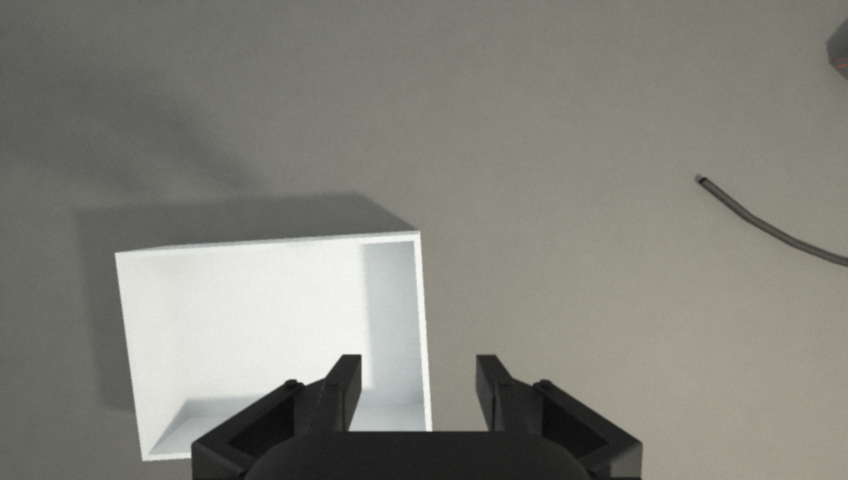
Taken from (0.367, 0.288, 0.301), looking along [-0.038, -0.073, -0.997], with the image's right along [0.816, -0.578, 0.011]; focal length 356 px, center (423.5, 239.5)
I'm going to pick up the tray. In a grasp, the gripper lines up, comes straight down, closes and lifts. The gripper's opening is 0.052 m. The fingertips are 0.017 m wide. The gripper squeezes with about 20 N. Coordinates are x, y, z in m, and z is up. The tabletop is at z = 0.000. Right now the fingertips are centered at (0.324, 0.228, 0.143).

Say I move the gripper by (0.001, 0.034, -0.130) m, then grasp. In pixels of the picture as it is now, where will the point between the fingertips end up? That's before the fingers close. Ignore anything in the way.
(396, 266)

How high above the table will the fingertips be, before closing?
0.013 m

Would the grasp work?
Yes.
